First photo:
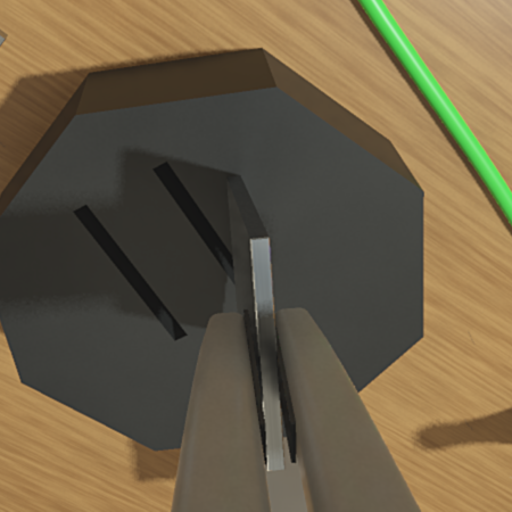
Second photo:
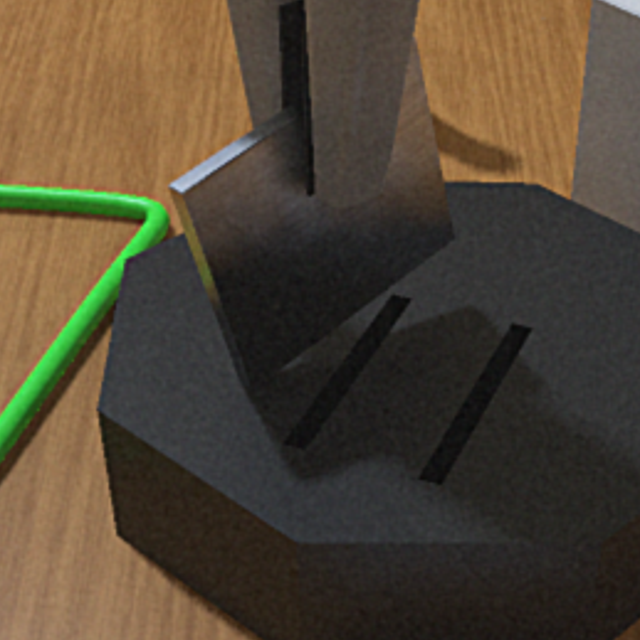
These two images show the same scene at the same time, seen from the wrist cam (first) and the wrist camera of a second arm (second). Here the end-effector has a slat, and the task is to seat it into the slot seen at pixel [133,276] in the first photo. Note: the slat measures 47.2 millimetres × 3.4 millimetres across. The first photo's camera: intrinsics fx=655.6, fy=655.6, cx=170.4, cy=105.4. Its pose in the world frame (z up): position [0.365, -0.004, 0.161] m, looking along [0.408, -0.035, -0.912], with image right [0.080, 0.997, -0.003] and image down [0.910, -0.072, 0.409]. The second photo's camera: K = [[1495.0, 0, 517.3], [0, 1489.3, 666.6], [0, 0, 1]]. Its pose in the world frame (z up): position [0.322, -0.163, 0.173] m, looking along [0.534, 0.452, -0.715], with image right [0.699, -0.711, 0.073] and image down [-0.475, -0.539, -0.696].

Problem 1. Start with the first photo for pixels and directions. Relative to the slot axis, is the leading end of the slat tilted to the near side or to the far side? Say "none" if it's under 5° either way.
Far side
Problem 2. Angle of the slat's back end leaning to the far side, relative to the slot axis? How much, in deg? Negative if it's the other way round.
-14
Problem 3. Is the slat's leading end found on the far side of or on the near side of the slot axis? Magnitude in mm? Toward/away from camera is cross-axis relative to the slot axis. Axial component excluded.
Near side, 5.8 mm
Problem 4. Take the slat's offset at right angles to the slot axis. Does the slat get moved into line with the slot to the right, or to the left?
left
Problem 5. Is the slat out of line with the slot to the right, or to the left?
right
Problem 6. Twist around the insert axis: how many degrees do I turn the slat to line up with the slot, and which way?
26°, counterclockwise
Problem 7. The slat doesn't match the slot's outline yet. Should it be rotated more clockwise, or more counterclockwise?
It should be rotated more counterclockwise.
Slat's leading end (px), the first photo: (240, 269)
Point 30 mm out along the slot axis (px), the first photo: (125, 367)
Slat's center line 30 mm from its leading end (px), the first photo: (261, 334)
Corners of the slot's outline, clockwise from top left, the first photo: (72, 211), (86, 204), (187, 335), (174, 341)
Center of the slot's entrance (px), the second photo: (479, 398)
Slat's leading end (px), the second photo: (351, 309)
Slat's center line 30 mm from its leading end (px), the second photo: (309, 156)
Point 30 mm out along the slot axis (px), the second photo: (489, 236)
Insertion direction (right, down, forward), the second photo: [-0.07, 0.70, 0.71]
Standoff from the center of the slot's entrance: 5.6 mm
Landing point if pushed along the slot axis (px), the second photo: (351, 337)
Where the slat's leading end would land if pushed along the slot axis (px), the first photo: (238, 255)
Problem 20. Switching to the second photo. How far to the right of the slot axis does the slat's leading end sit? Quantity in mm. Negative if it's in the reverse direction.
-21.9
